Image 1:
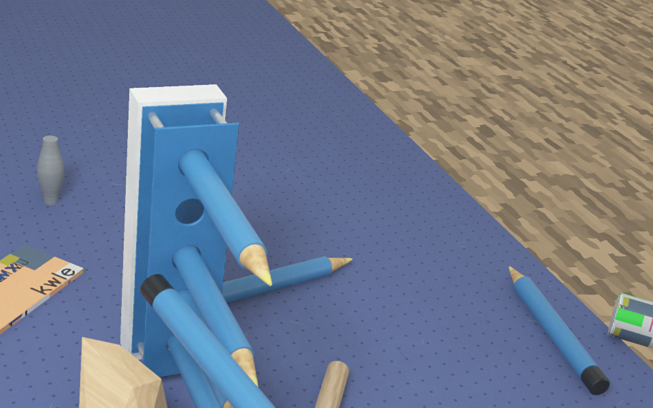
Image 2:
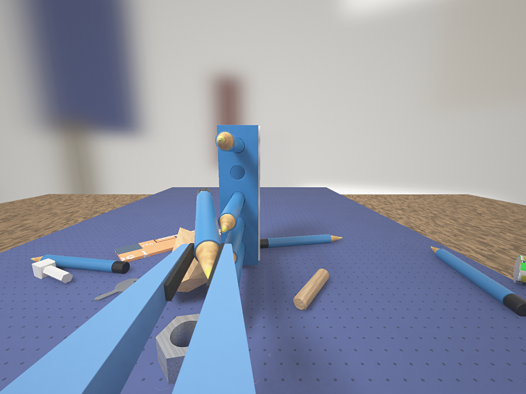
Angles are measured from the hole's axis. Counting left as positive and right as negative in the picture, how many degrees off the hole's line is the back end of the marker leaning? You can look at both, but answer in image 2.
-13.9°
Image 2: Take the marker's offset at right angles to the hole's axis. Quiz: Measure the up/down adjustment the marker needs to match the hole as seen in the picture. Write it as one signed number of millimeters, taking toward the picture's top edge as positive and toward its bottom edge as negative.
+19.3 mm
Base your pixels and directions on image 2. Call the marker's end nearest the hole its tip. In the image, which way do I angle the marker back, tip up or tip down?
Tip down
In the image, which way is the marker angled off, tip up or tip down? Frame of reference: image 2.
Tip up
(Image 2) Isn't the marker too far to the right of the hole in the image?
No
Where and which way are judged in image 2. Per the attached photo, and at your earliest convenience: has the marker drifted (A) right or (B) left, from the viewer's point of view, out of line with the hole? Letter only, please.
B
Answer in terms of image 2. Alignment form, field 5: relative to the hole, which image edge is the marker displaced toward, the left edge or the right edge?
Left edge
